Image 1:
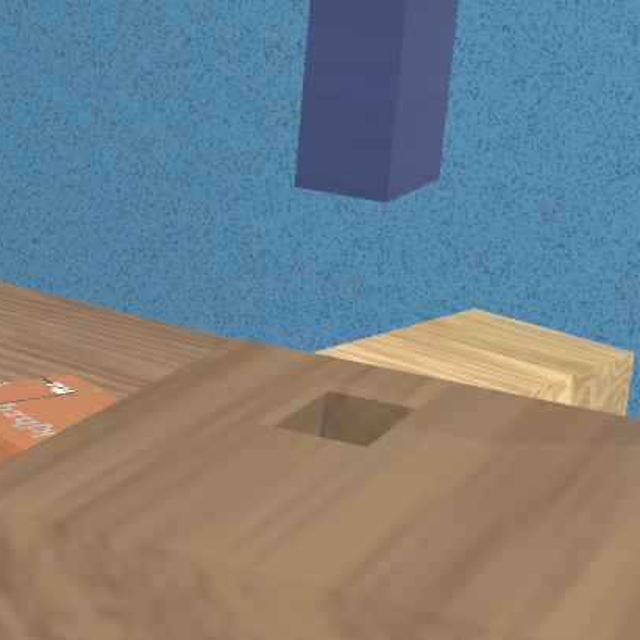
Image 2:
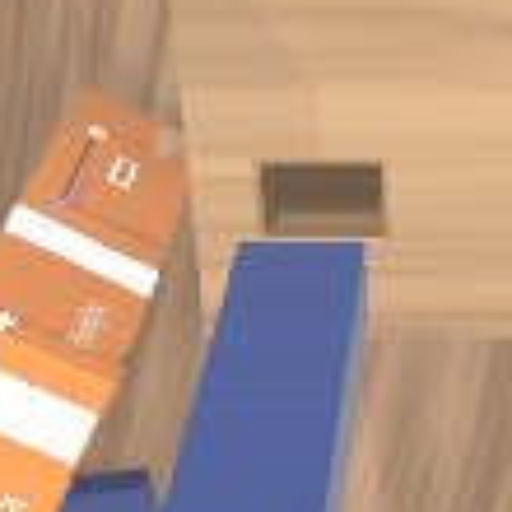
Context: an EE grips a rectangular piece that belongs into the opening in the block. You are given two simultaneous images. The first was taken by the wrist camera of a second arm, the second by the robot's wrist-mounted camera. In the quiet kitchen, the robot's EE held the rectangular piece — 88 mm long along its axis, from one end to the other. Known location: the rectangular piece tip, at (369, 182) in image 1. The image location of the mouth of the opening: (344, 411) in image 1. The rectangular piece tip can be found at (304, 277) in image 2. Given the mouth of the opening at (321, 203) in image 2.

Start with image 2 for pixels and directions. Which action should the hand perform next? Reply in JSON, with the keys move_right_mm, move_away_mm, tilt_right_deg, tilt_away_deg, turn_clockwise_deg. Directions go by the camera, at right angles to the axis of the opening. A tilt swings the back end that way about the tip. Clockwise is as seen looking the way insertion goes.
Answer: {"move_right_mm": 0.2, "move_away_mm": 0.0, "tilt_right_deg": 0, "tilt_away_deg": 0, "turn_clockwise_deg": 0}

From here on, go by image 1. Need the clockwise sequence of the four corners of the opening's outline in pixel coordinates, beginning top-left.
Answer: (267, 422), (328, 382), (417, 401), (362, 443)

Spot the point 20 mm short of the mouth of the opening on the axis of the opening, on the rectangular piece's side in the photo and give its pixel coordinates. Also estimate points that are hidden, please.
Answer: (372, 133)

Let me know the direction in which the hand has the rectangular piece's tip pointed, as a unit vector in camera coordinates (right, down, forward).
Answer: [-0.10, 0.94, 0.34]

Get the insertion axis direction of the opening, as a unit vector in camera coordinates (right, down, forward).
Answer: [-0.10, 0.94, 0.33]

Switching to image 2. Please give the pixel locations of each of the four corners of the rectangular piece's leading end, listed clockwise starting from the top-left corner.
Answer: (238, 241), (365, 241), (368, 311), (245, 311)

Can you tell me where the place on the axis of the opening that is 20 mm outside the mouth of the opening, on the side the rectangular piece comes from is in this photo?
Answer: (302, 294)

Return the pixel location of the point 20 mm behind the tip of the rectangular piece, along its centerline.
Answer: (282, 385)

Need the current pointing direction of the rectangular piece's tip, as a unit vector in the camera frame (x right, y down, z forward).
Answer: [0.00, -0.59, 0.81]

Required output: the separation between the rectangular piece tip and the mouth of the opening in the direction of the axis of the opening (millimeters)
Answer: 17

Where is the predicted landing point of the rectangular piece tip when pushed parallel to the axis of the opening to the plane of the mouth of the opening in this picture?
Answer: (320, 202)

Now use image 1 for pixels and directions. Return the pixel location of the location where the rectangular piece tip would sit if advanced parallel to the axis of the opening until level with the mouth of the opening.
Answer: (346, 411)

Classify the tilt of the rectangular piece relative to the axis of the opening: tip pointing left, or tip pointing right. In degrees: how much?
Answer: 0°
